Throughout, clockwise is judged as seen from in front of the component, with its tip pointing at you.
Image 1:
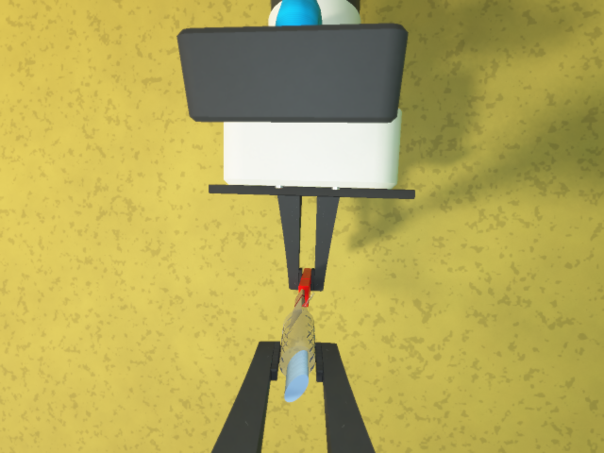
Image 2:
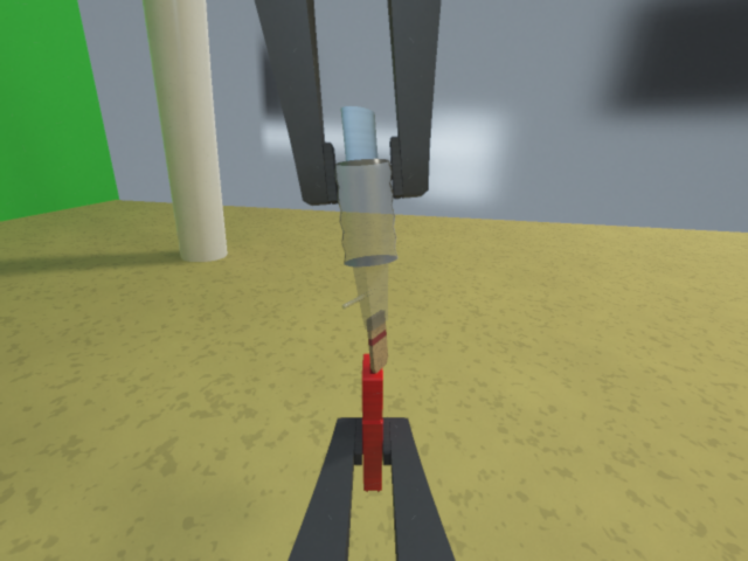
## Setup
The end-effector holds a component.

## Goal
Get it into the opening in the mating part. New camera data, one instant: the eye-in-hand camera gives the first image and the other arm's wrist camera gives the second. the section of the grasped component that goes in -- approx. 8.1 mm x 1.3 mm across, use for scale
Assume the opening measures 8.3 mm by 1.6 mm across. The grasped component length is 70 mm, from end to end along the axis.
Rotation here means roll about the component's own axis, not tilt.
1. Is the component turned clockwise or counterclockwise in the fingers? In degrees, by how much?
Counterclockwise, 31°
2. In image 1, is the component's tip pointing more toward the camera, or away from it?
Away
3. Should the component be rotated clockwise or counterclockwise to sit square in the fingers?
Clockwise
